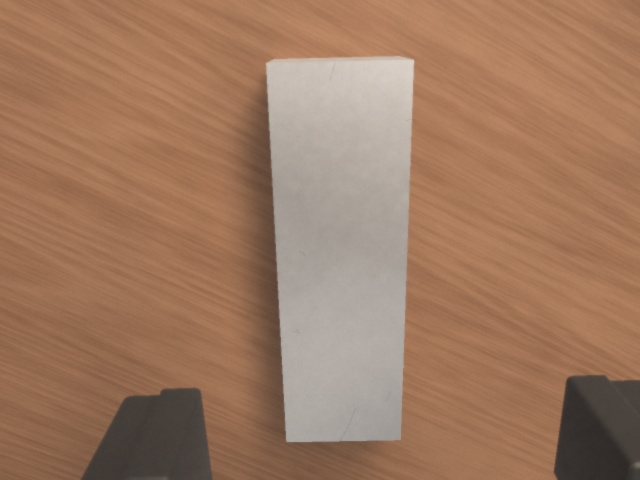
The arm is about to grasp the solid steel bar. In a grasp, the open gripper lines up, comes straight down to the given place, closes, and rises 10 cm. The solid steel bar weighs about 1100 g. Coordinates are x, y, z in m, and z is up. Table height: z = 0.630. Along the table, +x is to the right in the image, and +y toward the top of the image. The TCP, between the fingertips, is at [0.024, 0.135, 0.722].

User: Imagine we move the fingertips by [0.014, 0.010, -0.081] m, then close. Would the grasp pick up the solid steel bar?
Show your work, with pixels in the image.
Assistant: Open fingertips: [293, 249] and [507, 242]
Their height above the table: 0.011 m
Way in: a finger hits the solid steel bar at [279, 304].
Answer: No
